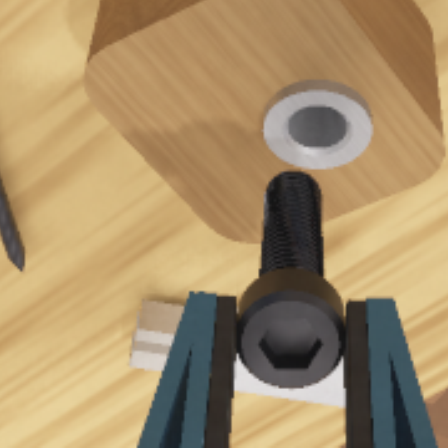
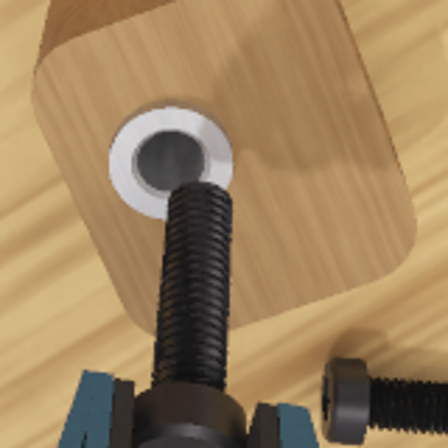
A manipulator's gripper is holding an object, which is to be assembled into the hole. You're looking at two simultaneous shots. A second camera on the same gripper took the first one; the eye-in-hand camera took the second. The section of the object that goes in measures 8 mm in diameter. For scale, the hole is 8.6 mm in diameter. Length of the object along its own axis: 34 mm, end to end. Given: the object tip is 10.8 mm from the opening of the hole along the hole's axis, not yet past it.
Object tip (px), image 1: [293, 195]
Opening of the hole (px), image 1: [317, 130]
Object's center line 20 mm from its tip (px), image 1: [291, 274]
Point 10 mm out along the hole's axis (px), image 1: [317, 184]
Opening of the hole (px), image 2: [171, 164]
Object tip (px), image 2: [200, 201]
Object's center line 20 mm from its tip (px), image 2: [191, 345]
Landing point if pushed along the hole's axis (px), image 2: [198, 158]
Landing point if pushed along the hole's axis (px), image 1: [294, 137]

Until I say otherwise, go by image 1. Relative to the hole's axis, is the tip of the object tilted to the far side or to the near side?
Far side

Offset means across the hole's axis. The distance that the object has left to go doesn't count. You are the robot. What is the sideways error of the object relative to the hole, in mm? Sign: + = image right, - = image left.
-3 mm

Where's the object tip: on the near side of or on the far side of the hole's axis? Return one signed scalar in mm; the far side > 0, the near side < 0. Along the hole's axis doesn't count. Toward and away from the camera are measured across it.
1

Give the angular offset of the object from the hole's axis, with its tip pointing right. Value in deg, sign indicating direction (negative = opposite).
0
